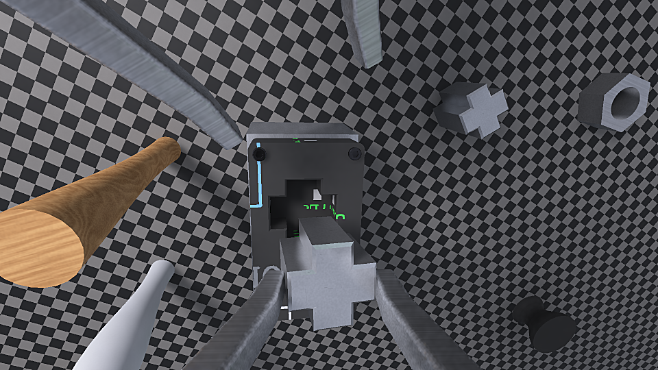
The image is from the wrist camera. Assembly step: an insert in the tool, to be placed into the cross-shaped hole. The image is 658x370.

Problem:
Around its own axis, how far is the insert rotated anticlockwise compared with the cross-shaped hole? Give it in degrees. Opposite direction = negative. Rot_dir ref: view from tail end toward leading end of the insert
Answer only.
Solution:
+1
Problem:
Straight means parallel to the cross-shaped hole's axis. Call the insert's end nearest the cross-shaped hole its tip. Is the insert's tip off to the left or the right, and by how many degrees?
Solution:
The left, 4°
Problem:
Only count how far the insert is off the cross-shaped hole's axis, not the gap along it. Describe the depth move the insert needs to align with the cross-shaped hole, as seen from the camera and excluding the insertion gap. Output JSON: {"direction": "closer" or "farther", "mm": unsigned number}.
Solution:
{"direction": "closer", "mm": 9.9}
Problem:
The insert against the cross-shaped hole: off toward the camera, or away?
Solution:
away
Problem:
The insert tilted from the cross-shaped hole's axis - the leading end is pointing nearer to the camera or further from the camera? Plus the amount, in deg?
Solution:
Further, 4°
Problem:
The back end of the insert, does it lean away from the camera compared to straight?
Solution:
No
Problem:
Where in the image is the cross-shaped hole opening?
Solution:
x=303, y=212
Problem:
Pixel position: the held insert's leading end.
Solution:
x=315, y=249
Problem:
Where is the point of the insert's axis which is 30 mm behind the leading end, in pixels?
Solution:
x=329, y=279
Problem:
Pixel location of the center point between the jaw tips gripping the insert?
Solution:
x=329, y=282
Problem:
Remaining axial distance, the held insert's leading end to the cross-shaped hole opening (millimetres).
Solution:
25.2 mm
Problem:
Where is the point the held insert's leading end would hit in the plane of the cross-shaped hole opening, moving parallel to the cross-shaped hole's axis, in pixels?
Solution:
x=309, y=229
